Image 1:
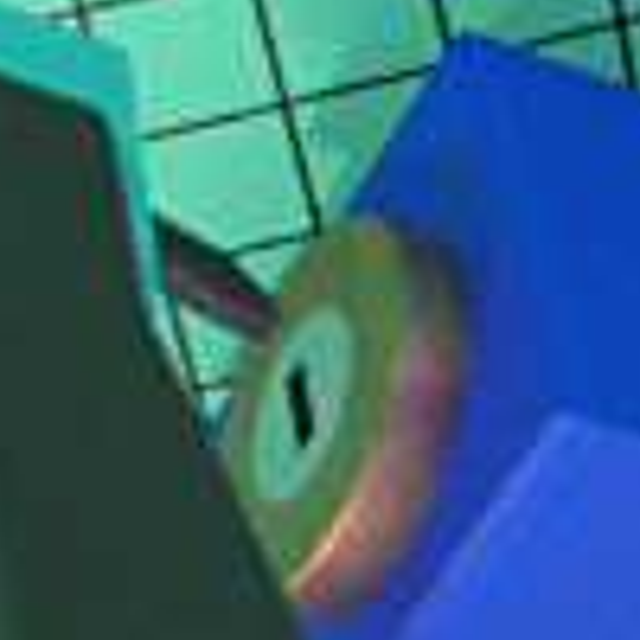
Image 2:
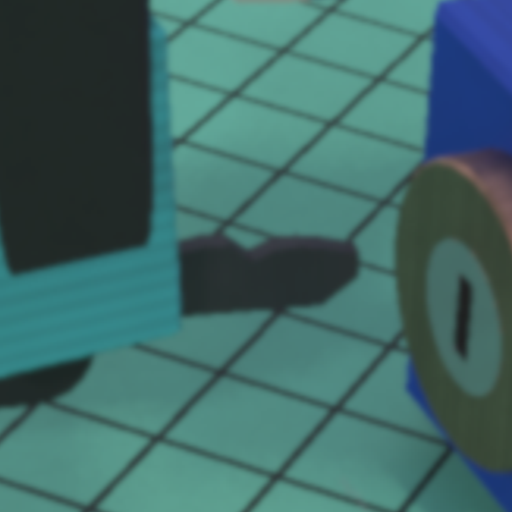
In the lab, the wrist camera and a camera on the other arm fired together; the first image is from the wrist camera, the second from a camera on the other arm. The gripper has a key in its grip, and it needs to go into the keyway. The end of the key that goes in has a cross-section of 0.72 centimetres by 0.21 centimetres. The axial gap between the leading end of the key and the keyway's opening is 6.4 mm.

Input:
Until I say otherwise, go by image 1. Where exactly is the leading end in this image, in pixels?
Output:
(268, 323)
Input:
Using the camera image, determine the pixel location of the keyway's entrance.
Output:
(301, 405)
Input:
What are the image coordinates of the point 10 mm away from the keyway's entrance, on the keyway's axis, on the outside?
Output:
(162, 360)
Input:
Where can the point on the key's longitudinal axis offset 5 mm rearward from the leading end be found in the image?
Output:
(206, 287)
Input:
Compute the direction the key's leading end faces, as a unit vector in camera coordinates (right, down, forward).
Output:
[0.81, 0.46, 0.35]
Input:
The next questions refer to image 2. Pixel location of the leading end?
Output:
(356, 259)
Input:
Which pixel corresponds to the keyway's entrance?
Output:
(463, 317)
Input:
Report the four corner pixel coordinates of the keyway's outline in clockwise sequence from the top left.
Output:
(460, 271), (474, 286), (467, 363), (453, 347)
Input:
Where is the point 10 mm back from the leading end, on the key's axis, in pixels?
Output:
(233, 268)
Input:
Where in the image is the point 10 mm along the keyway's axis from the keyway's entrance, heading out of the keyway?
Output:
(351, 342)
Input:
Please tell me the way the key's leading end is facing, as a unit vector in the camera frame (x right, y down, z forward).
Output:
[0.92, -0.08, 0.37]
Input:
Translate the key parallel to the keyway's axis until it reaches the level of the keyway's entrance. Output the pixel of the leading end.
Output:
(426, 245)
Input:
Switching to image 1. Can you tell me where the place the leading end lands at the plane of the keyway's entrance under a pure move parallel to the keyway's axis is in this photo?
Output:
(358, 352)
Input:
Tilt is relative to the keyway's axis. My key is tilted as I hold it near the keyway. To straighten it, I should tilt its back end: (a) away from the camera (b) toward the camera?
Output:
a
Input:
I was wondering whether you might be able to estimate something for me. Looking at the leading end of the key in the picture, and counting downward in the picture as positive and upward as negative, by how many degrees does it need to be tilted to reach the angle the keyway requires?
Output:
-11°
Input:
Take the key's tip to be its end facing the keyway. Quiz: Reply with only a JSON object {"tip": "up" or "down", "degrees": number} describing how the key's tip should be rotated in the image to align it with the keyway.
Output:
{"tip": "up", "degrees": 11}
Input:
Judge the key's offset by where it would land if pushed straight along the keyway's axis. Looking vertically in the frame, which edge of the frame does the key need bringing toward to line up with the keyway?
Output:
The bottom edge
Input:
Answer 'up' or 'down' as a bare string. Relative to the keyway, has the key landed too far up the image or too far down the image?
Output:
up
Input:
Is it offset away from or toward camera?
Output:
Toward
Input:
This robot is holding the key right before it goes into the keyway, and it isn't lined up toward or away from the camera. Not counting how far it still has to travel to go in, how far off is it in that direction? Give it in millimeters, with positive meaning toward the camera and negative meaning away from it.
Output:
+6 mm
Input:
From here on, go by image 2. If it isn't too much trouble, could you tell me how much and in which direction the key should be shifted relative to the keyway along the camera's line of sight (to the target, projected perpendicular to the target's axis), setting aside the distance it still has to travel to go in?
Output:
4 mm toward the camera
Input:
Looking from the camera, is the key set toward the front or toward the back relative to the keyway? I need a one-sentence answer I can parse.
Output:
It is set toward the back.
